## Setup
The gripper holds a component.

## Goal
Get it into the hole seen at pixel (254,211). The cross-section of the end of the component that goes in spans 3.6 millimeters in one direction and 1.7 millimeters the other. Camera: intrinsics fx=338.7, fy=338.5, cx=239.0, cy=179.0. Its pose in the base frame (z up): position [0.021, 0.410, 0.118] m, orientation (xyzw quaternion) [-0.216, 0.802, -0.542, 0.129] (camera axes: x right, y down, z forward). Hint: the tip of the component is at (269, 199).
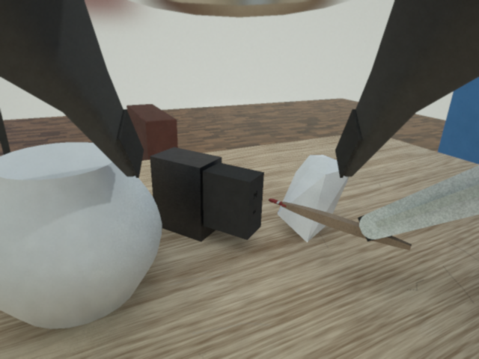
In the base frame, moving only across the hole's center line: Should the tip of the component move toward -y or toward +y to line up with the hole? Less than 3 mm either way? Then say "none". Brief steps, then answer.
Move toward the bottom of the picture ≈ 9.3 mm, along [0.00, 0.48, -0.88]
Move further from the camera ≈ -3.9 mm, along [0.00, -0.88, -0.48]
y: 9.3 × 0.48 + -3.9 × -0.88 = 7.9 mm
Answer: +y
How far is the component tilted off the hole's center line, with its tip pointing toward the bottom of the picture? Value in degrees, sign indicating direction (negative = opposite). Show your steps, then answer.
Tip at (269, 199)
50 mm back along its center line: (353, 228)
If it were straight, that would be at (355, 221)
The difference has a component of 6.7 px toward the bottom of the picture
At about 1.89 px/mm, that's 6.7 / 1.89 = 3.5 mm
Its rear end leans asin(3.5 / 50) = 4° that way, so its tip points toward the top of the picture
Answer: -4
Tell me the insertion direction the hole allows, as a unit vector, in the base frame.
[1.00, 0.00, 0.00]
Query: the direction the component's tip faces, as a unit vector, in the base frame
[1.00, -0.03, 0.06]
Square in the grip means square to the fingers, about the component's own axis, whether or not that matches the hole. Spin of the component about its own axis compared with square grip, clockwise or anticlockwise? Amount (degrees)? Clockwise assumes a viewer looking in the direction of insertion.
Can't tell exactly from this view: probably between 35° clockwise and 43° anticlockwise. A closer look or another angle would help.
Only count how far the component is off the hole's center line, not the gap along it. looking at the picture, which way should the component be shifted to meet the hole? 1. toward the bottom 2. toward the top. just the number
1
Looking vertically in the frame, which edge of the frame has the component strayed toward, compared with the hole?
The top edge
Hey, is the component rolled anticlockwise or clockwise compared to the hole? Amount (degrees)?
Can't tell exactly from this view: probably between 17° clockwise and 61° anticlockwise. A closer look or another angle would help.
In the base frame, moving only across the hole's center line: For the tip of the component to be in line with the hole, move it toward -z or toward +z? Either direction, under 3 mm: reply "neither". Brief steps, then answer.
Move toward the bottom of the picture ≈ 9.3 mm, along [0.00, 0.48, -0.88]
Move further from the camera ≈ -3.9 mm, along [0.00, -0.88, -0.48]
z: 9.3 × -0.88 + -3.9 × -0.48 = -6.3 mm
Answer: -z
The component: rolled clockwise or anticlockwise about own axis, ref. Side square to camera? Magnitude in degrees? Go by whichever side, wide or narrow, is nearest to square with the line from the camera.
Can't tell exactly from this view: probably between 44° clockwise and 33° anticlockwise. I'd look again from closer, or from another side.
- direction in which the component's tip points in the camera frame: [-0.85, -0.28, 0.44]
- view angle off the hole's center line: 68°
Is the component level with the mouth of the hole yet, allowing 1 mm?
no
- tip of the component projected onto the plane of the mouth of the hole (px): (260, 197)
